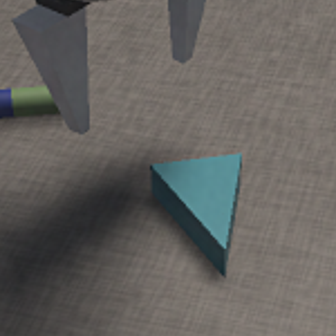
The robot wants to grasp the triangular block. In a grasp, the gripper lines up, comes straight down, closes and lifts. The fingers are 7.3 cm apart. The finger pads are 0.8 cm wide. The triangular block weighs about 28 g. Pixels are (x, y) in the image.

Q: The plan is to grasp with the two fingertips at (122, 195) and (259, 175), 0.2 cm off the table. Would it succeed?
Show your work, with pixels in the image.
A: Way in: clear.
The fingers overlap it by 1.6 cm from their tips.
Width at the pads: 4.7 cm
Once gripped, the pads press on it head-on.
Weight: about 28 g
Center of mass: (205, 201), 2.3 cm horizontally from the middle of where it's gripped
The pads can hold that.
Answer: Yes.
